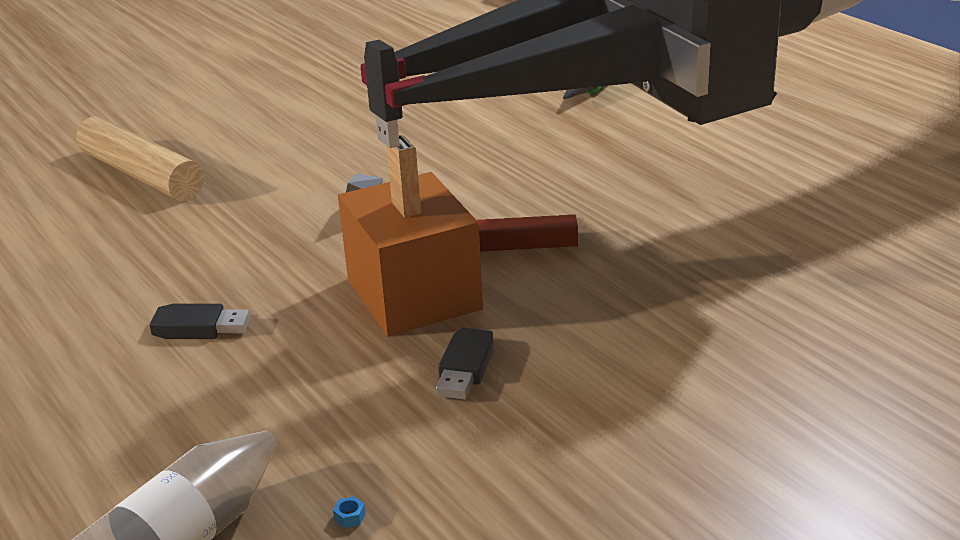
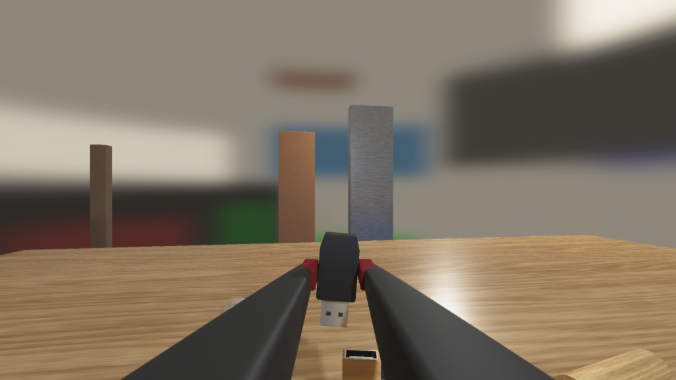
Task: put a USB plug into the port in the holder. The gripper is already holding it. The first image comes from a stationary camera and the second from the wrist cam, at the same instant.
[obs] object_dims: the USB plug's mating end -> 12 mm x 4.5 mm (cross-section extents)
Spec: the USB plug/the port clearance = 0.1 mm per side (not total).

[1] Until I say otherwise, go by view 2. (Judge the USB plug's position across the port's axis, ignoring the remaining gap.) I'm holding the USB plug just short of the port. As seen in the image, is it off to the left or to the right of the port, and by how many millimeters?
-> To the left, 12 mm

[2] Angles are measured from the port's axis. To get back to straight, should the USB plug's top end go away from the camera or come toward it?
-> Away

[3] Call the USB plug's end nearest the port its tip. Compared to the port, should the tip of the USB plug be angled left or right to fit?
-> Right.

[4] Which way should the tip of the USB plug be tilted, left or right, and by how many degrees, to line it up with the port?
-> Right, 5 degrees

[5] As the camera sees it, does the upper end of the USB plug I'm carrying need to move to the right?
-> No

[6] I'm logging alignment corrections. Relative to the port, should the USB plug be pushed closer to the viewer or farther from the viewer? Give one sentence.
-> It should be pushed closer to the viewer.

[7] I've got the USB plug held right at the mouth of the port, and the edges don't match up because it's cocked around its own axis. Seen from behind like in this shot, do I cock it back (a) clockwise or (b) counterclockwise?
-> a
